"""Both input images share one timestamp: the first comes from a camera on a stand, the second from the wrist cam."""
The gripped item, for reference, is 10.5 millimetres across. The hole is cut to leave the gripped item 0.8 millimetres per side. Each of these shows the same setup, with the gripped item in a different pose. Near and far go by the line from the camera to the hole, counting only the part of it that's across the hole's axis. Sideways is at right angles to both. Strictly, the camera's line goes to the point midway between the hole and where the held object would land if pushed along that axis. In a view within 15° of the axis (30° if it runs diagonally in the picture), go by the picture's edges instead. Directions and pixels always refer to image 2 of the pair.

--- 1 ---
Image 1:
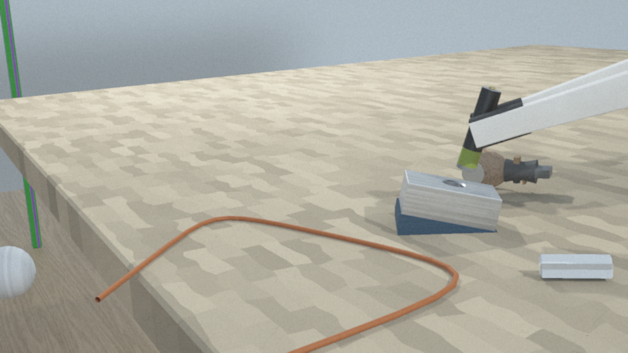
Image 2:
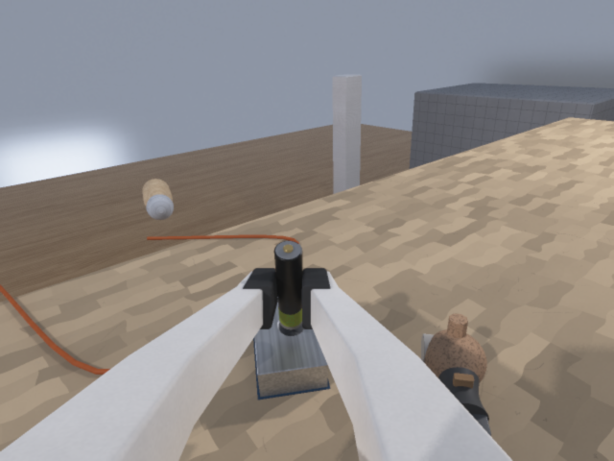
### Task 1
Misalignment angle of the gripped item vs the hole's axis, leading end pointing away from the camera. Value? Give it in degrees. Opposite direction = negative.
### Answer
5

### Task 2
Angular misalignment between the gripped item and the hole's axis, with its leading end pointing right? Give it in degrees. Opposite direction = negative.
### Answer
0

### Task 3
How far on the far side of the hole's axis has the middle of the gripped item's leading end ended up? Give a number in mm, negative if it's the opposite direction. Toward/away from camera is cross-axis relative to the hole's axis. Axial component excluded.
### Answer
-5
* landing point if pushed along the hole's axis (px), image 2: (291, 332)
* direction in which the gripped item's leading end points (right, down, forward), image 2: [0.00, 0.74, 0.67]
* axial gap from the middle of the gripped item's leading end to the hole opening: 9 mm

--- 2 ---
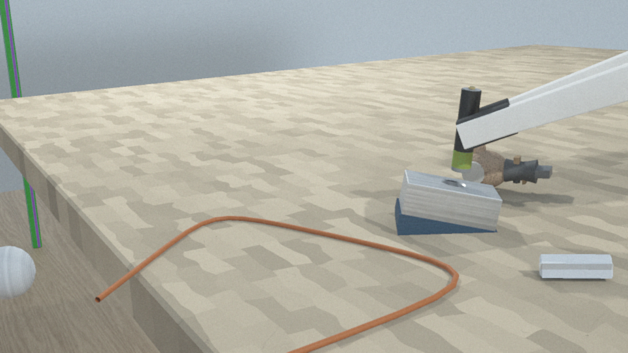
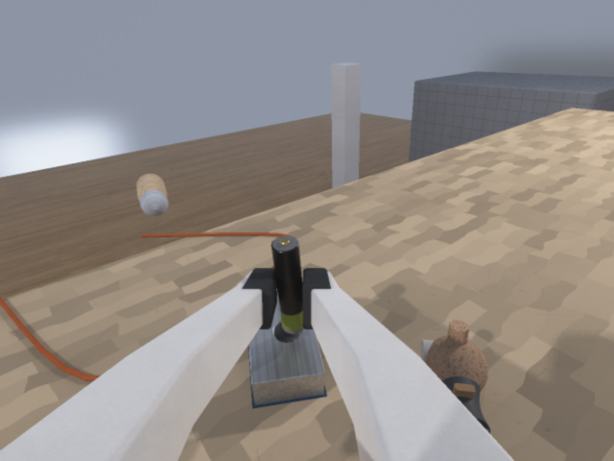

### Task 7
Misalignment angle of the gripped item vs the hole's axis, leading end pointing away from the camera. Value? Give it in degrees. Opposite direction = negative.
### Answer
-5

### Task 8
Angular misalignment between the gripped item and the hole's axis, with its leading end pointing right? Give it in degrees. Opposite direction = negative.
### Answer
3

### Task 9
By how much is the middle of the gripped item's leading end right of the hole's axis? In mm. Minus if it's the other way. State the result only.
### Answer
3

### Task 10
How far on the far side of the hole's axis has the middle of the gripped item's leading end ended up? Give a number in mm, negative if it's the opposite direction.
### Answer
-3
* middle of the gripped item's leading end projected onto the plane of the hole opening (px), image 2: (294, 334)
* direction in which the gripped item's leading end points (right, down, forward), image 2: [0.06, 0.83, 0.56]
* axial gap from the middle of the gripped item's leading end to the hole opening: 7 mm

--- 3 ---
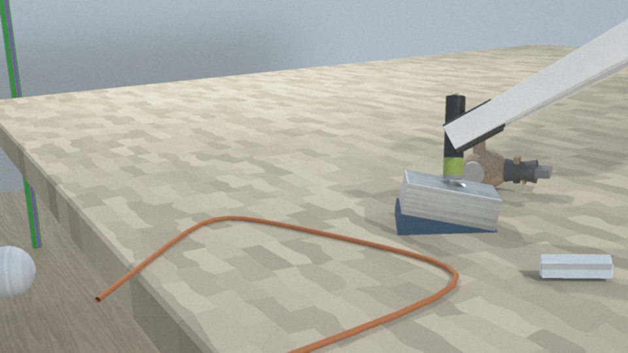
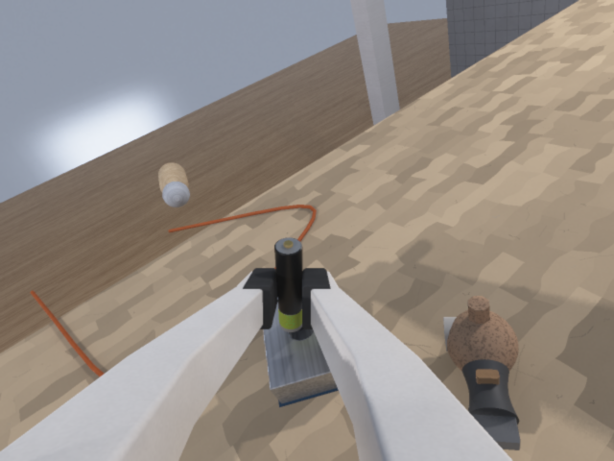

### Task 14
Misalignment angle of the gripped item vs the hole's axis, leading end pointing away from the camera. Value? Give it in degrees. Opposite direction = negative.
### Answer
-4

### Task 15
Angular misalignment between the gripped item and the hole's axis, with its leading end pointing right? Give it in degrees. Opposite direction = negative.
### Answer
-17

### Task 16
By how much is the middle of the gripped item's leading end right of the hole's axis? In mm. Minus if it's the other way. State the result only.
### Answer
-3

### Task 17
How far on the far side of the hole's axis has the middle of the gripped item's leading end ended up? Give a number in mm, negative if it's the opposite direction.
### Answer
2
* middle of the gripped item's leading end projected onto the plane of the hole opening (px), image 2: (292, 326)
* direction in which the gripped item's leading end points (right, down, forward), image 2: [0.00, 0.80, 0.60]
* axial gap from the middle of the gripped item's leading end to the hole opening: 3 mm

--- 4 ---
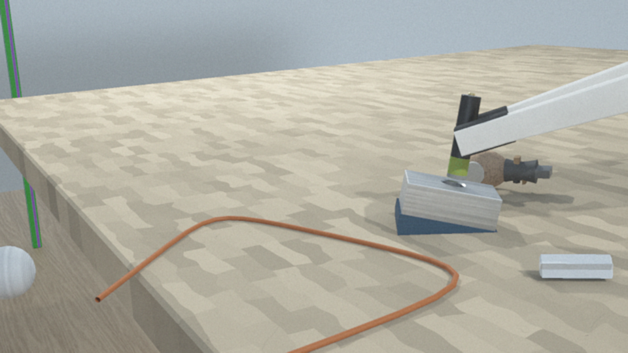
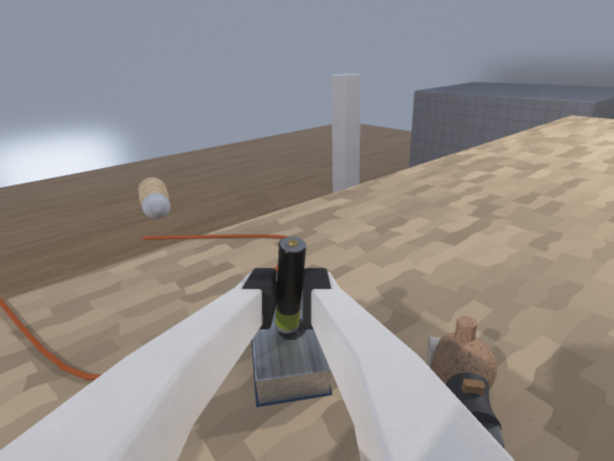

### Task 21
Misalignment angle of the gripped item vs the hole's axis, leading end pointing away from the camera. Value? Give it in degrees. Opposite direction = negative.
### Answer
-2

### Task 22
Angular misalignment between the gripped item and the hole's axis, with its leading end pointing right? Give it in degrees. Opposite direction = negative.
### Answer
-5

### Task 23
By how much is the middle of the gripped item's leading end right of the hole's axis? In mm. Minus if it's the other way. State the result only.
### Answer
-2

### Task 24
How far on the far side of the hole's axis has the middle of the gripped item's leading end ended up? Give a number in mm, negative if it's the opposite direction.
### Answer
-1
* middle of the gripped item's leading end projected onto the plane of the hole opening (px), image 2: (287, 329)
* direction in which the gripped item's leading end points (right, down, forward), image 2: [-0.08, 0.82, 0.57]
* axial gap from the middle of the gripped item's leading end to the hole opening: 3 mm
